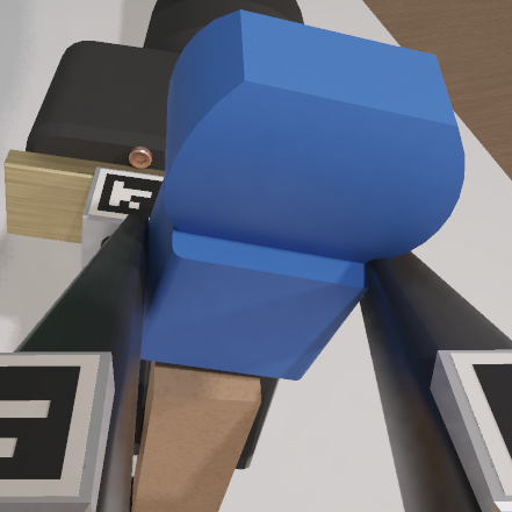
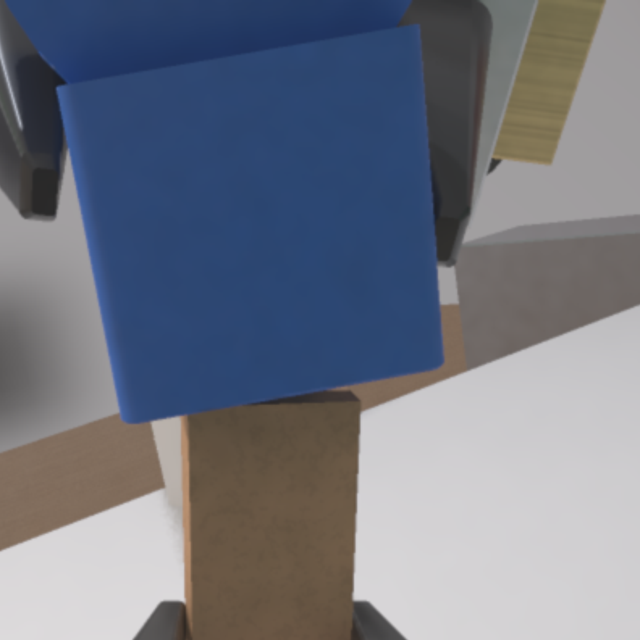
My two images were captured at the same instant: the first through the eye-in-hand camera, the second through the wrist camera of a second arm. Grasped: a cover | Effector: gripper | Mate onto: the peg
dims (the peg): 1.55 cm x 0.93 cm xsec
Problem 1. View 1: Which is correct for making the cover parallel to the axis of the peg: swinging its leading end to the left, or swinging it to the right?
Right
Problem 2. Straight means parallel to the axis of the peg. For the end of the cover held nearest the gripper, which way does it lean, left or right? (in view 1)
right
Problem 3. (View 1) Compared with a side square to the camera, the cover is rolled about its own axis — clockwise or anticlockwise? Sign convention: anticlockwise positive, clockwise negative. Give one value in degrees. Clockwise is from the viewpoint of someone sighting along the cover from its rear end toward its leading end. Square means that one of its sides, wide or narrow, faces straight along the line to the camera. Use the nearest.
24
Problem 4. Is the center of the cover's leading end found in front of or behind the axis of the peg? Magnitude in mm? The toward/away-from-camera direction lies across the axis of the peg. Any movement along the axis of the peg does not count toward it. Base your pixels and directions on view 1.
7.6 mm behind
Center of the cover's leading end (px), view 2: [267, 372]
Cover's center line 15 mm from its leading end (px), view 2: [242, 187]
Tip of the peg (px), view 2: [267, 392]
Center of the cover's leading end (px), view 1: [217, 313]
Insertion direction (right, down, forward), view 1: [-0.12, 0.65, 0.75]
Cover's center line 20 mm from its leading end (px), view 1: [260, 231]
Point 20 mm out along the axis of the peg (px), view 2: [269, 161]
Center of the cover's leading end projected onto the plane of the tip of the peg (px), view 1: [214, 325]
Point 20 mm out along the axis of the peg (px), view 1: [228, 291]
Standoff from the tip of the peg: 3.5 mm
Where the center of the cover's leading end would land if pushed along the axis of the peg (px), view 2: [267, 412]
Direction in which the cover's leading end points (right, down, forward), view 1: [-0.26, 0.64, 0.73]
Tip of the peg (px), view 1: [207, 369]
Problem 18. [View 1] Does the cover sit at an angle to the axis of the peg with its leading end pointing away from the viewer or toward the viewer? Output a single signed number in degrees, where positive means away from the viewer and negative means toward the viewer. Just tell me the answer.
-2
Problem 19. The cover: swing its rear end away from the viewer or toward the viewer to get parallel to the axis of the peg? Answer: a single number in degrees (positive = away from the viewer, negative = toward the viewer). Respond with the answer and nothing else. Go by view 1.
-2
